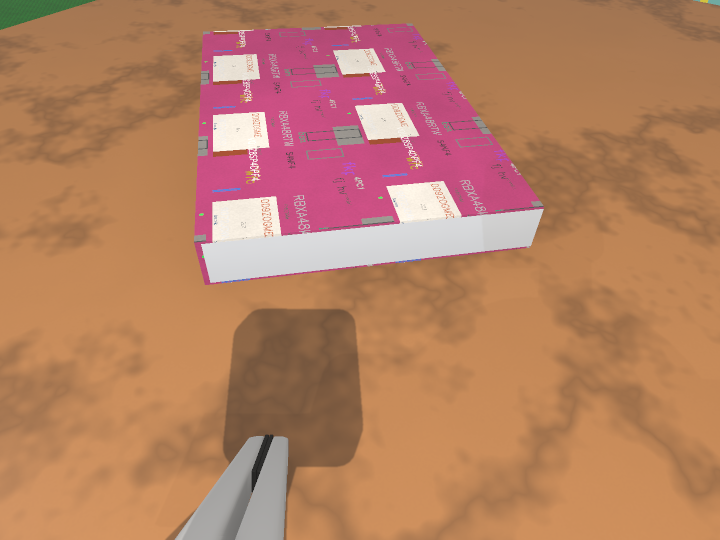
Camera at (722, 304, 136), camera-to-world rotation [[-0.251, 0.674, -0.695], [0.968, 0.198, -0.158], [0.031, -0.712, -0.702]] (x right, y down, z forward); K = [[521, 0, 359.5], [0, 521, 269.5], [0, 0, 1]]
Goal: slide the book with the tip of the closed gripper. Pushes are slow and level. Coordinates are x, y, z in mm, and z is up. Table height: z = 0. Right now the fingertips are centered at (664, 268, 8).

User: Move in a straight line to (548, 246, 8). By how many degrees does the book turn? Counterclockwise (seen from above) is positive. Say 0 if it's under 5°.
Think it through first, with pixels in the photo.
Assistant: The push goes from (269, 443) to (322, 182).
In the photo, it goes mostly up.
The center of mass is at (335, 119).
The push's line passes through the center of mass.
Pushing up, through the center of mass, slides it with almost no turn.
Answer: 0

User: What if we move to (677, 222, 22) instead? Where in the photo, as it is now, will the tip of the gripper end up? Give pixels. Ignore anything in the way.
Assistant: (62, 417)
